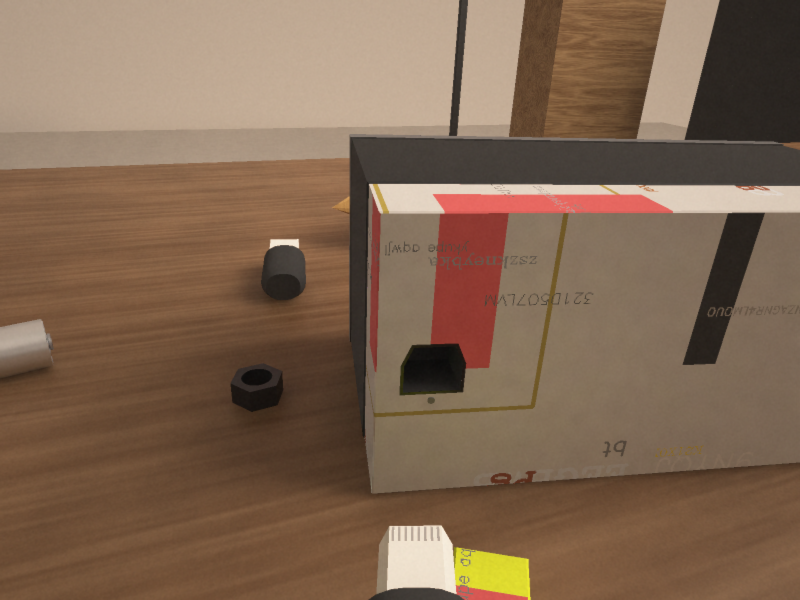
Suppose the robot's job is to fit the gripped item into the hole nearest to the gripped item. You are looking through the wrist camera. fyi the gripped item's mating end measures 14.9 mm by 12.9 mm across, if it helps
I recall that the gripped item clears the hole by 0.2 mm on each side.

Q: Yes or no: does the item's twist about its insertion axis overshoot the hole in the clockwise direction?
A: No
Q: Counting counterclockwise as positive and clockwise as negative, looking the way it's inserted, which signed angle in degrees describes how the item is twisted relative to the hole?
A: 4°
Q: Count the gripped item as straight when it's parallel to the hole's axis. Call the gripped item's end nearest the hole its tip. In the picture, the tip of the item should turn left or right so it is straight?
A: left
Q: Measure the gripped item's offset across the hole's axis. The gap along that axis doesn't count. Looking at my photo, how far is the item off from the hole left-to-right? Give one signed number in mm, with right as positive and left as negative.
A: -14.5 mm
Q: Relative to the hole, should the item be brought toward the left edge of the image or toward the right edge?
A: It should be brought toward the right edge.
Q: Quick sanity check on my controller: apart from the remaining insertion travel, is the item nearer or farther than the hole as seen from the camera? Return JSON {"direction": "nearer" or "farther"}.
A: {"direction": "farther"}
